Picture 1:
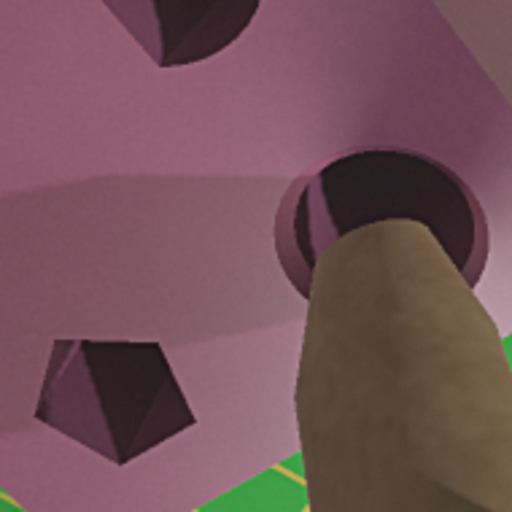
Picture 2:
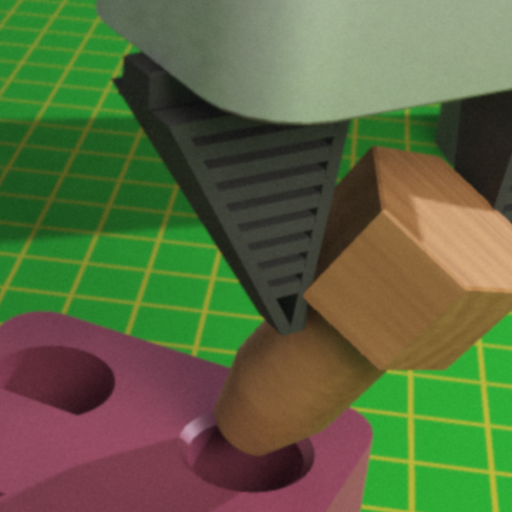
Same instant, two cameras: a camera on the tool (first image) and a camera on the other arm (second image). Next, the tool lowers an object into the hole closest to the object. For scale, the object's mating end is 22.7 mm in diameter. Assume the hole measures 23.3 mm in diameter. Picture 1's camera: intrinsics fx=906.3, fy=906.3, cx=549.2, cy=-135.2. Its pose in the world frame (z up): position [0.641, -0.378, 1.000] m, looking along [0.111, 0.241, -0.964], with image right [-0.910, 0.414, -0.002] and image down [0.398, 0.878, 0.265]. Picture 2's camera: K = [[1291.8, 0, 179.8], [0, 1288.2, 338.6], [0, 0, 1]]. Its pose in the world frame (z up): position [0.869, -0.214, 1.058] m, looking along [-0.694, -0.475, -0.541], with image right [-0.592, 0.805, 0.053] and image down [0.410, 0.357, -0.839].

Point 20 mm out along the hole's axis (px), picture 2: [254, 365]
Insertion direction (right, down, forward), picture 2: [-0.05, 0.84, 0.54]
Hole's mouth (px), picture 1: [381, 240]
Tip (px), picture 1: [374, 255]
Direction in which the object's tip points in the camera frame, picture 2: [-0.54, 0.61, 0.59]
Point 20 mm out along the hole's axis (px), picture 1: [347, 366]
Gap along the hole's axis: 4.7 mm
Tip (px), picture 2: [244, 425]
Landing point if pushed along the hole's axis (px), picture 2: [242, 444]
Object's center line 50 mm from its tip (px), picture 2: [406, 263]
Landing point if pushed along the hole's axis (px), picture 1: [381, 230]

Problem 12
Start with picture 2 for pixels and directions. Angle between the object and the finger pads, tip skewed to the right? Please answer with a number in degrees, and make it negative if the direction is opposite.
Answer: -21

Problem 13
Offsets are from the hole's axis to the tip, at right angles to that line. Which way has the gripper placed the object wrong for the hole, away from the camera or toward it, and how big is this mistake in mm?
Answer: Away from the camera, 1.2 mm.

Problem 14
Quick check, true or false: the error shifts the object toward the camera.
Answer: False
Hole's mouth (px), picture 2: [246, 448]

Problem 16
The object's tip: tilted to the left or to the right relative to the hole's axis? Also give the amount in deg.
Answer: Left, 30 degrees

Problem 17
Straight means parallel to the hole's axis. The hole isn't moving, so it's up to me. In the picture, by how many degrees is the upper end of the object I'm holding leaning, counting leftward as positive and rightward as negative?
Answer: -30°
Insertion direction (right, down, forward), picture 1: [0.00, -0.27, 0.96]

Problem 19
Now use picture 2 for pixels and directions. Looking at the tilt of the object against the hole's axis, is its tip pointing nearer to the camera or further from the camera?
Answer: Further

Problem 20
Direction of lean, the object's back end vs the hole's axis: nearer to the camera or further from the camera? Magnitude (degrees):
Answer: Nearer, 8 degrees

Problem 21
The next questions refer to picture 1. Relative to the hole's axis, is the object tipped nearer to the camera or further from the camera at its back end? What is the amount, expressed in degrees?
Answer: Further, 18 degrees

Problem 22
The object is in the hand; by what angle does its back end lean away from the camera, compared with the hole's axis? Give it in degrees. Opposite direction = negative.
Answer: 18
